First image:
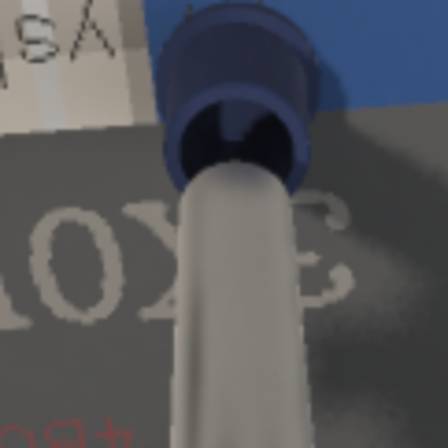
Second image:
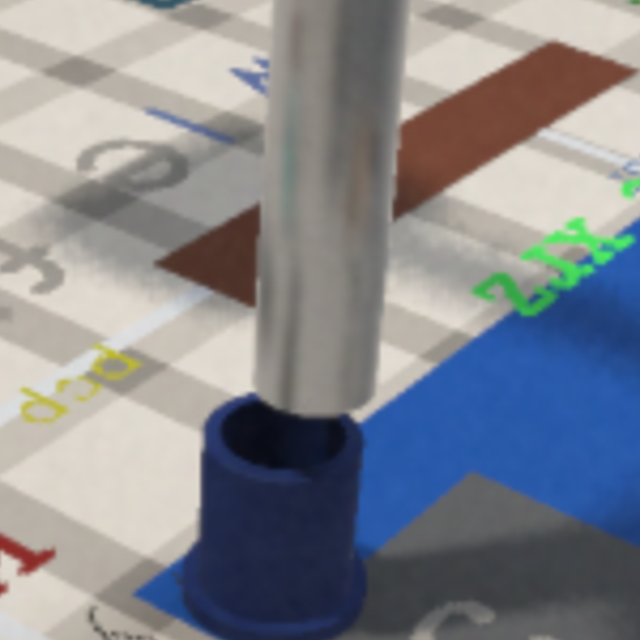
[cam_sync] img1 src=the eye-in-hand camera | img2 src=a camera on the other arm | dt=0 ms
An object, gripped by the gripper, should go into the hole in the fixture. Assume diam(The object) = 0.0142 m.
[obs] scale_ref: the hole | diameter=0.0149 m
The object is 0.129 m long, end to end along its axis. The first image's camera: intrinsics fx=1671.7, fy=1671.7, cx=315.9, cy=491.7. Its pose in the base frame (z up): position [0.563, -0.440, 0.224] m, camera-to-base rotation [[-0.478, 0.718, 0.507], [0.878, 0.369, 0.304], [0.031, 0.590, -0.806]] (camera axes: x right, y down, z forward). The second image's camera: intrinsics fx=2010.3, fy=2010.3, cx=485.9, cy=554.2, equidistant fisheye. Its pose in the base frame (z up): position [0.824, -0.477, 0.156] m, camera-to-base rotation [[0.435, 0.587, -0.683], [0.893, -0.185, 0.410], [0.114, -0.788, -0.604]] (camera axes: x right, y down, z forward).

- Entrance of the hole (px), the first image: (236, 153)
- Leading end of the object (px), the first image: (235, 214)
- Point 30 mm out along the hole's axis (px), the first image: (235, 265)
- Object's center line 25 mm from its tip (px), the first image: (238, 308)
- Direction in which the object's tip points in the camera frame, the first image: [-0.05, -0.56, 0.82]
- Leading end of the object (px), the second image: (314, 383)
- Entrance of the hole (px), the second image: (283, 433)
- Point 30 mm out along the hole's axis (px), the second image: (299, 206)
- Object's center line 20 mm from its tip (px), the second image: (325, 225)
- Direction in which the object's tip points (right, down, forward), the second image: [-0.10, 0.81, 0.58]
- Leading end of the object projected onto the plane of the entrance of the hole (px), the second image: (309, 448)
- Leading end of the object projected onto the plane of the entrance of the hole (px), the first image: (236, 183)
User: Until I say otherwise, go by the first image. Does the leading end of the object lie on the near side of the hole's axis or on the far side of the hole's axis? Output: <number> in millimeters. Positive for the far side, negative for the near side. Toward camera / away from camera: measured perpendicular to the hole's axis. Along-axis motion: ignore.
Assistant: +4.2
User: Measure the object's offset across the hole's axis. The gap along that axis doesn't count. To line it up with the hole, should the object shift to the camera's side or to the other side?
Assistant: the camera's side
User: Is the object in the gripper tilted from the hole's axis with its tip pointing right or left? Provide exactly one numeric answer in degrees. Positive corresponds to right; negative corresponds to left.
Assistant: -1
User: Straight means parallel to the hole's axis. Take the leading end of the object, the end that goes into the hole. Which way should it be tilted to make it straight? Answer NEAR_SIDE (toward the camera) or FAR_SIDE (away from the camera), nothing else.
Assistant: NEAR_SIDE
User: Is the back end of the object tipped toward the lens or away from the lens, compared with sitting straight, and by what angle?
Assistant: Toward the lens, 2°
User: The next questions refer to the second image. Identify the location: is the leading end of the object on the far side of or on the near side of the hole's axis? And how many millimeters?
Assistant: Near side, 2.7 mm
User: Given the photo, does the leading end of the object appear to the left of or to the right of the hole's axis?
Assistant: Right
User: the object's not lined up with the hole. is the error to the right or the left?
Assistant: to the right
